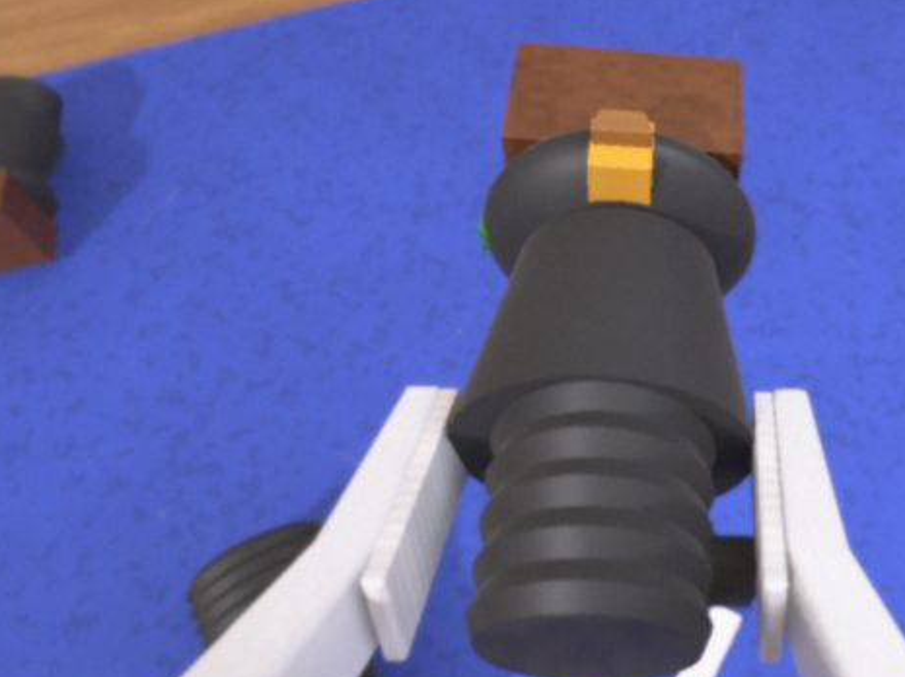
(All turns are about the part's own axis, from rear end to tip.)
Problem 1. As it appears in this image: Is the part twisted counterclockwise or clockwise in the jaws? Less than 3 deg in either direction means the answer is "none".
clockwise
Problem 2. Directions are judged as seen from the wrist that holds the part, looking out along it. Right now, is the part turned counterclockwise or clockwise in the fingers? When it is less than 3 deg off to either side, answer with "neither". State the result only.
clockwise
